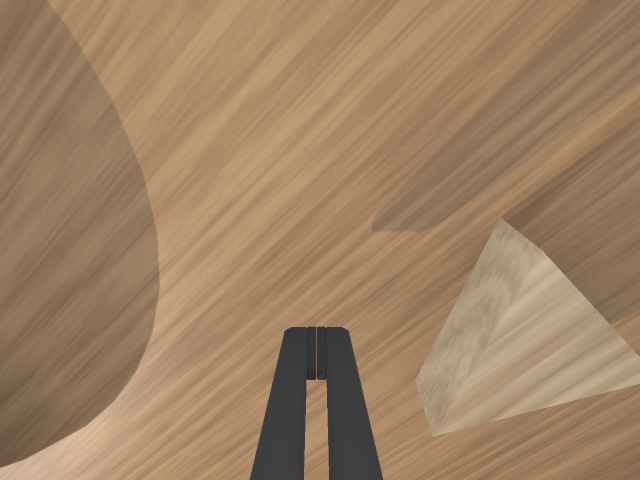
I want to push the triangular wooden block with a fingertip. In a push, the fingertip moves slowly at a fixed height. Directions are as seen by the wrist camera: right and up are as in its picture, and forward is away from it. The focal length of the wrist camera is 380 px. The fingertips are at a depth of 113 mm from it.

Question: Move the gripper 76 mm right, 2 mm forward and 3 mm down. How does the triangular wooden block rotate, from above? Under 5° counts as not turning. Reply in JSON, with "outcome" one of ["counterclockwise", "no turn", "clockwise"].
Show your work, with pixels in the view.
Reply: The push goes from (316, 331) to (565, 341).
In the view, it goes mostly right.
The center of mass is at (521, 336). Projected to the push's height, it's at (533, 352).
The push's line passes above the center of mass.
Pushing right, above the center of mass, turns it clockwise.
Answer: {"outcome": "clockwise"}

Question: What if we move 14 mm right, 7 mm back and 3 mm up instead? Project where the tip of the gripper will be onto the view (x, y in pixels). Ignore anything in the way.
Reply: (367, 325)

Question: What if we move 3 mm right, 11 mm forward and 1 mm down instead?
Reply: (327, 326)
